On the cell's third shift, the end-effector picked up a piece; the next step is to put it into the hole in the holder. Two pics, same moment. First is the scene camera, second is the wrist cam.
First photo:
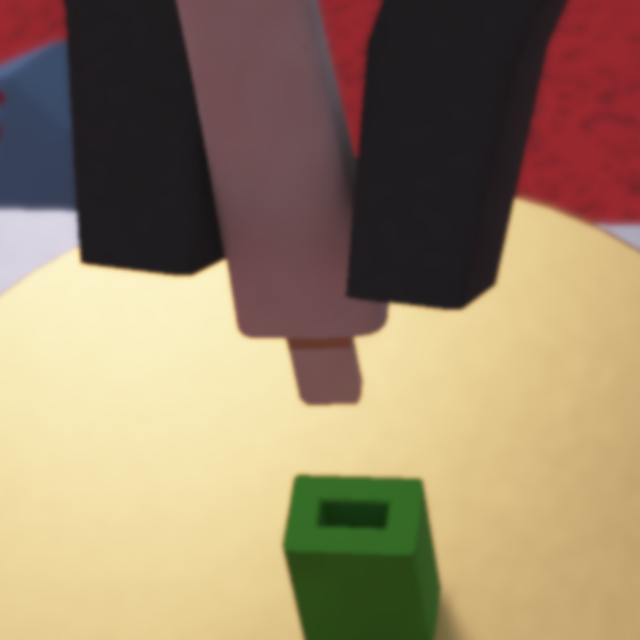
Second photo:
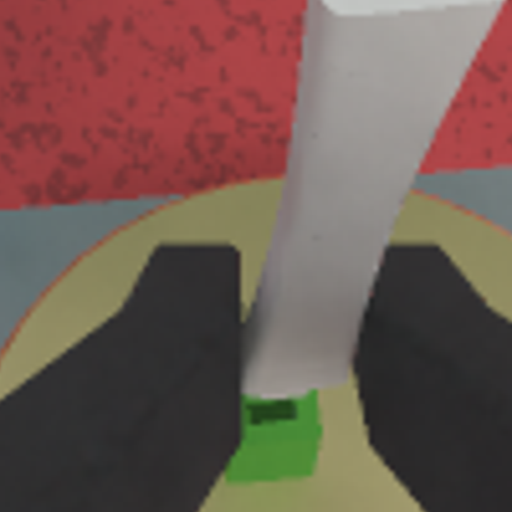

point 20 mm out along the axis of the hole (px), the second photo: (281, 333)
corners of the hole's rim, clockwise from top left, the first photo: (320, 500), (389, 502), (385, 527), (316, 525)
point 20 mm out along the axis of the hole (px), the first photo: (316, 329)
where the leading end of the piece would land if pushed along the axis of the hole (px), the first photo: (351, 491)
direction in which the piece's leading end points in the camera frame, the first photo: [0.09, 0.65, 0.76]
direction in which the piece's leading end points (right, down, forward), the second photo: [-0.07, 0.33, 0.94]

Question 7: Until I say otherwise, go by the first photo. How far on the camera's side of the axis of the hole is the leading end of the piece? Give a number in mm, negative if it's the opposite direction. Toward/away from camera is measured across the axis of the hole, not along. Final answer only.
-1.9

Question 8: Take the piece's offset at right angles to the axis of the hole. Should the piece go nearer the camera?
Yes
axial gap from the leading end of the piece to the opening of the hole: 10.3 mm
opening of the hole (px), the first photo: (353, 513)
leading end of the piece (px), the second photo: (283, 392)
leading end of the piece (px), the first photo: (333, 398)
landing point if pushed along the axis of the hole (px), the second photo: (277, 428)
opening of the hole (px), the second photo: (271, 410)

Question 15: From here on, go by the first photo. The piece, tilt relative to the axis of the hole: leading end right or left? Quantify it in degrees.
right, 1 deg

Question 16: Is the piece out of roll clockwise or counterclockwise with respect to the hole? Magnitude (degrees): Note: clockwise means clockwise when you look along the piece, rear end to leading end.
counterclockwise, 3 deg
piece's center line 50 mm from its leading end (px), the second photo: (351, 167)

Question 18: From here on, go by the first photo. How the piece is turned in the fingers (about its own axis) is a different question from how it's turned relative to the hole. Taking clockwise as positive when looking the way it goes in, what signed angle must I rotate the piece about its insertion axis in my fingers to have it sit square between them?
9°
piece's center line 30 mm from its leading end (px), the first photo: (261, 64)

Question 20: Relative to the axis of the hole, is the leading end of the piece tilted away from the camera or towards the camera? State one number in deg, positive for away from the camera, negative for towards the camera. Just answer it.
-4

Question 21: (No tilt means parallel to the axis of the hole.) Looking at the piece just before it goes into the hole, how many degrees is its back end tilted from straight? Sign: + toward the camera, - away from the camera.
-4°
